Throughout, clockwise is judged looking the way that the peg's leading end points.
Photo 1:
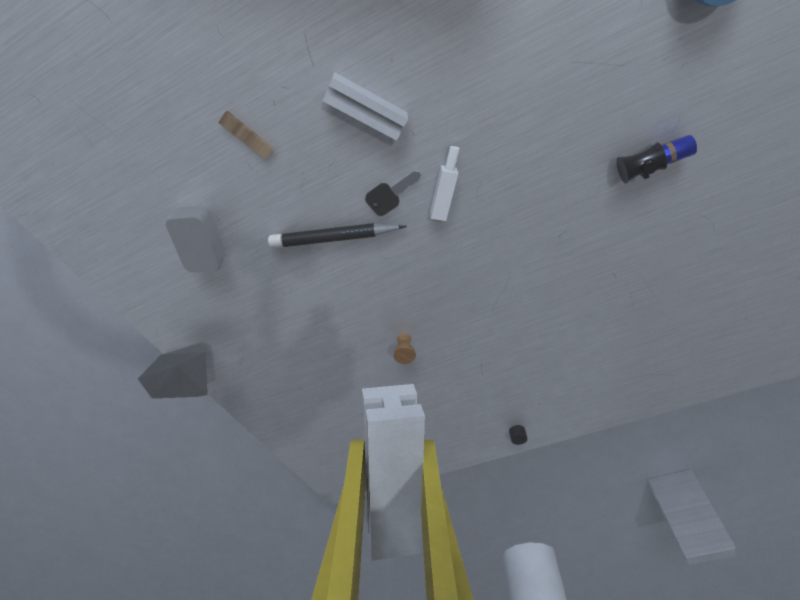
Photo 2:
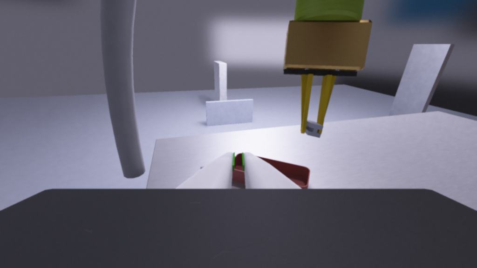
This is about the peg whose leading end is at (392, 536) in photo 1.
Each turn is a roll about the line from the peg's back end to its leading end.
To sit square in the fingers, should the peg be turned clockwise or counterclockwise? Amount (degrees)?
clockwise, 9°
